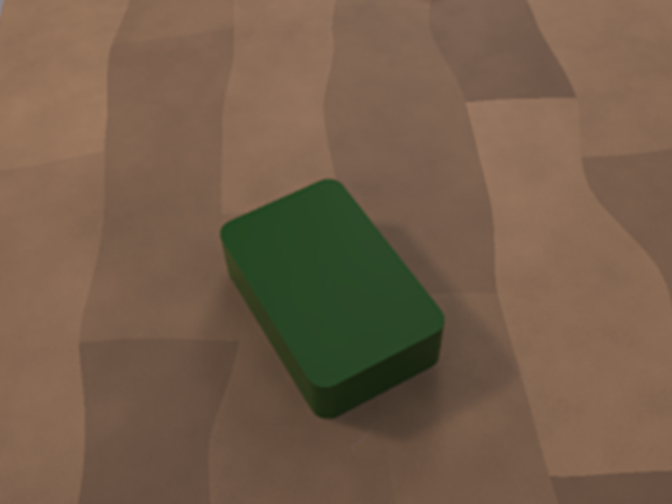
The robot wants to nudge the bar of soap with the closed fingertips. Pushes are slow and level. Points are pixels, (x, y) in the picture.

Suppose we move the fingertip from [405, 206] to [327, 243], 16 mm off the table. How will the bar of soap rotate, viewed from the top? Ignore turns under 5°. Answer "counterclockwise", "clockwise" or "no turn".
counterclockwise
